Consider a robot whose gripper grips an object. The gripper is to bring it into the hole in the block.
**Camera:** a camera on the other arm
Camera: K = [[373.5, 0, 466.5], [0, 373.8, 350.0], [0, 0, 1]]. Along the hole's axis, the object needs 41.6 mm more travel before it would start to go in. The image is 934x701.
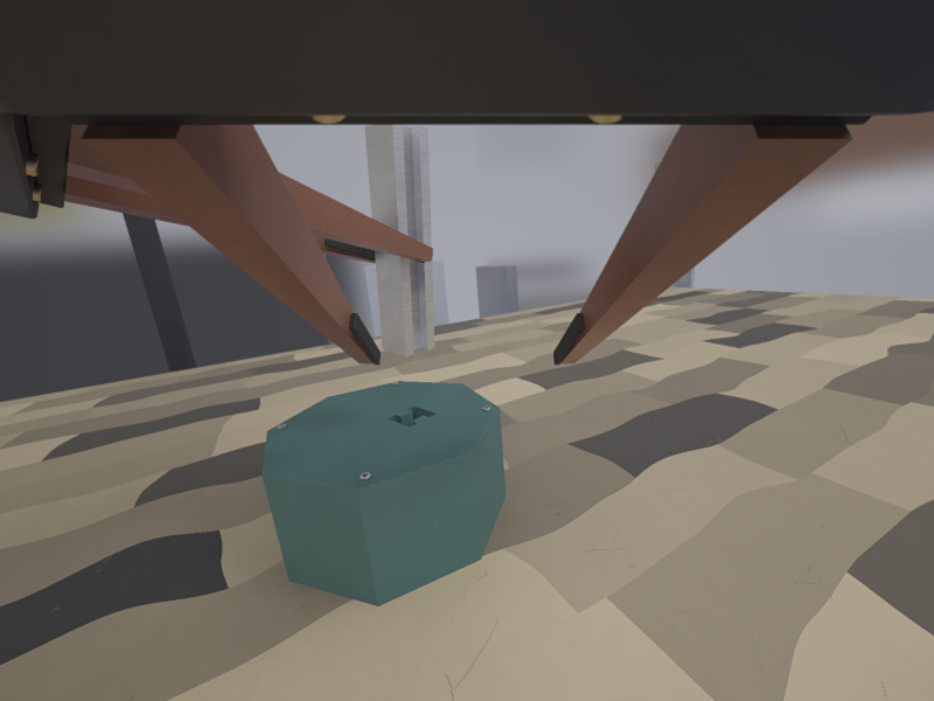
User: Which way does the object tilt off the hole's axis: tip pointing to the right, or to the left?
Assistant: Left
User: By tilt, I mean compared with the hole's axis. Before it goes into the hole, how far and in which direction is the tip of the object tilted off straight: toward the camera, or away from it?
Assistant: 6° away from the camera
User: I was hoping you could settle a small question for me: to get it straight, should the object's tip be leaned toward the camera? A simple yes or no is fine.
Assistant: Yes
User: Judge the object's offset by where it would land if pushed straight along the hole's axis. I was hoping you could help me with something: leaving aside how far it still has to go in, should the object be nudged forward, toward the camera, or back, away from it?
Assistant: back
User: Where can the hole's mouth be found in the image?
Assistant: (412, 415)
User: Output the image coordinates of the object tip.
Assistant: (408, 349)
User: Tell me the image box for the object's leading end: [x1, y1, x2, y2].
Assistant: [386, 342, 430, 357]
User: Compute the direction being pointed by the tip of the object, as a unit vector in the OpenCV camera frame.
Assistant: [0.00, 0.94, 0.33]
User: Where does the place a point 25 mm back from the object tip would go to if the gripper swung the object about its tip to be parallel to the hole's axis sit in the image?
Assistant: (402, 302)
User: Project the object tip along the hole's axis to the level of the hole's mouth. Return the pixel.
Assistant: (418, 421)
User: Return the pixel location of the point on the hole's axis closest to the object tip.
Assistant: (402, 346)
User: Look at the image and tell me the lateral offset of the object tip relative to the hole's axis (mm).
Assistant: 9
